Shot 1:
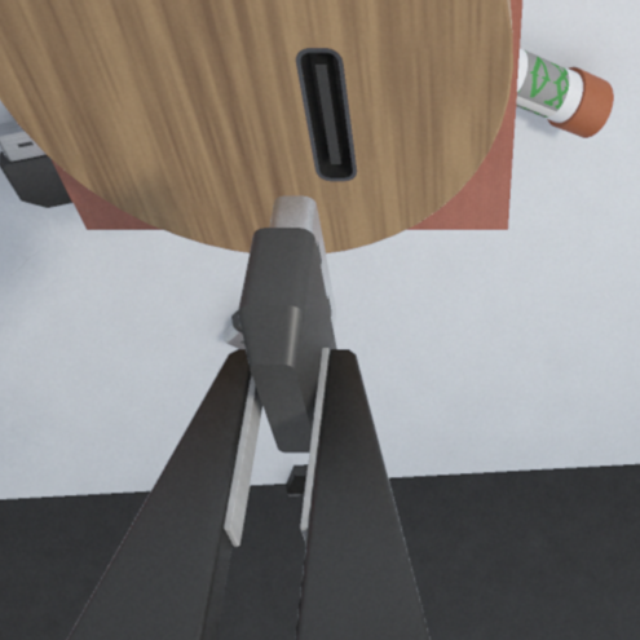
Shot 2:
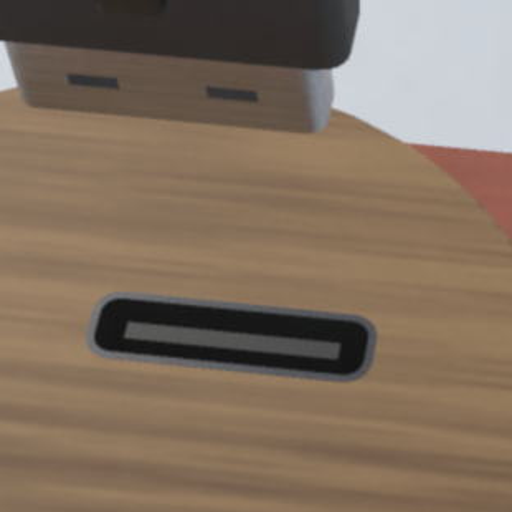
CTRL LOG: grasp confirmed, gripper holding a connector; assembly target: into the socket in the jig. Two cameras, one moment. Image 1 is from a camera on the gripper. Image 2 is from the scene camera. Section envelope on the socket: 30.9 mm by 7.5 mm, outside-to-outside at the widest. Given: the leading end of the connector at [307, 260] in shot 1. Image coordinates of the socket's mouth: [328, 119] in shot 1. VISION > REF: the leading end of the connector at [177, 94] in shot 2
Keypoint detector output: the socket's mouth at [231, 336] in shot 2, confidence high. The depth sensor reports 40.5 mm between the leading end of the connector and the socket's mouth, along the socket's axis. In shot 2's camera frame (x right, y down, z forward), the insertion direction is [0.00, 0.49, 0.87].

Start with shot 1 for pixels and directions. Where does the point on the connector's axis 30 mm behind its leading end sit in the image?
[287, 397]
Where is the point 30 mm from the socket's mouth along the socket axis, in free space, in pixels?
[313, 220]
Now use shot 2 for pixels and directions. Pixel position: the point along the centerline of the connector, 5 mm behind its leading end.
[170, 59]
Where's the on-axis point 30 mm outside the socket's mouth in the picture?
[194, 164]
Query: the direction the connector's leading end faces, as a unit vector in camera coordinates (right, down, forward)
[0.00, 0.49, 0.87]
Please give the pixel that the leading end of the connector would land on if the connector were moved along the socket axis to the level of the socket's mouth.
[230, 336]
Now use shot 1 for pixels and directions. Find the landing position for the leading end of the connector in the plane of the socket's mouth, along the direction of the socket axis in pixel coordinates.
[328, 119]
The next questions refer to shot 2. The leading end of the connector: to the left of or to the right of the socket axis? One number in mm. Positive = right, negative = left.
-0.1
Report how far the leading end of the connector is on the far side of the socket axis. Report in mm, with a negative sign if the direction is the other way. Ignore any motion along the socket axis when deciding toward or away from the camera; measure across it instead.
0.0
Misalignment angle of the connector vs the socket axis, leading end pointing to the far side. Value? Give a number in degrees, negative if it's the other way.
0
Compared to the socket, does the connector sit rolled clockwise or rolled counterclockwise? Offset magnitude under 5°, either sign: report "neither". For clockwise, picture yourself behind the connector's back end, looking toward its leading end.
neither
